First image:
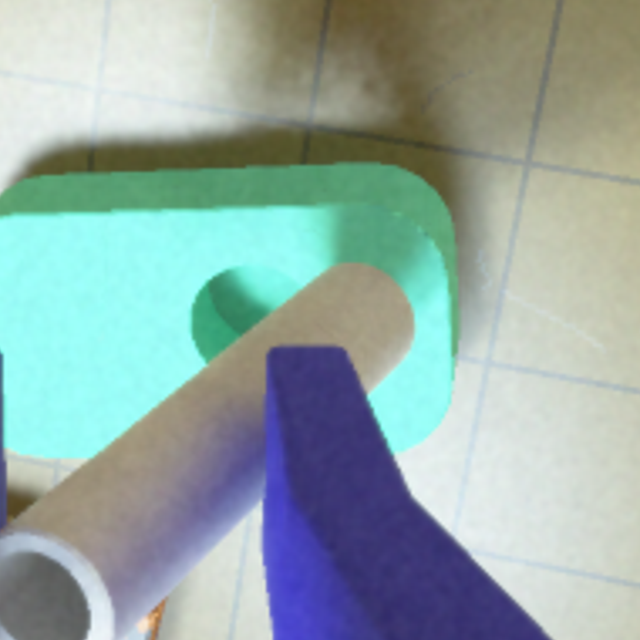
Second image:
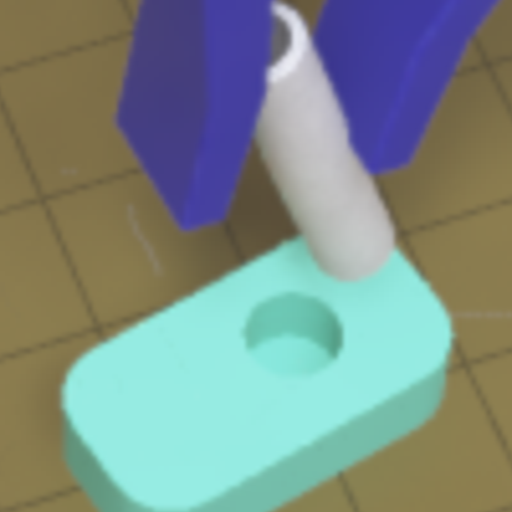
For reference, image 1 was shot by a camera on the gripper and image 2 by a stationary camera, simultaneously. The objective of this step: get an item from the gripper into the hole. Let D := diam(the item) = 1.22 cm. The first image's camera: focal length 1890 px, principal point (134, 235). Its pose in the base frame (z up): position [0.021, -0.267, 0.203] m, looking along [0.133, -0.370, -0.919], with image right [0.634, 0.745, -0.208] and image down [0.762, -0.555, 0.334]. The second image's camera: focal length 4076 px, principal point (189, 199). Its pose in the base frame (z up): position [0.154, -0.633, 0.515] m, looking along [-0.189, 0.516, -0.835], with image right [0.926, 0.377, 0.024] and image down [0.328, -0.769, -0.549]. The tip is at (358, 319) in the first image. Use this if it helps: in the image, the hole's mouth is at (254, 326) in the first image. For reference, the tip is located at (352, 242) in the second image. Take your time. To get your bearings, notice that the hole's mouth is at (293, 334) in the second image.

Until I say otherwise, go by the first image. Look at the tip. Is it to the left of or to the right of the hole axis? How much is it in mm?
Right, 10.2 mm
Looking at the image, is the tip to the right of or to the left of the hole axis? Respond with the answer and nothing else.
Right
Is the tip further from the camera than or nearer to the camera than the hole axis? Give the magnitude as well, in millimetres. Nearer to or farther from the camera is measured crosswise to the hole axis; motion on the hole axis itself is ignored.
Nearer, 8.3 mm
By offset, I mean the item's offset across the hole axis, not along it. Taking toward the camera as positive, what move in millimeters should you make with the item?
-8.3 mm
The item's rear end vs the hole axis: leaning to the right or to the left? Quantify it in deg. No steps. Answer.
Left, 16°
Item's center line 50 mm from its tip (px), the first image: (125, 528)
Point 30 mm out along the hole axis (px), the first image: (206, 446)
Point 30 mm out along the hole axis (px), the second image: (303, 221)
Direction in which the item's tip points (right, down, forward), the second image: [0.23, 0.42, 0.88]
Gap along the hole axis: 8.7 mm
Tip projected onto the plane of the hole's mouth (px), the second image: (349, 274)
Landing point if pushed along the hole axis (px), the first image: (367, 288)
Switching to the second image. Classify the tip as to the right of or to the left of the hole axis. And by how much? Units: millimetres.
Right, 7.1 mm
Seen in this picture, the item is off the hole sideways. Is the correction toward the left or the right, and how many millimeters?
Toward the left, 7.1 mm
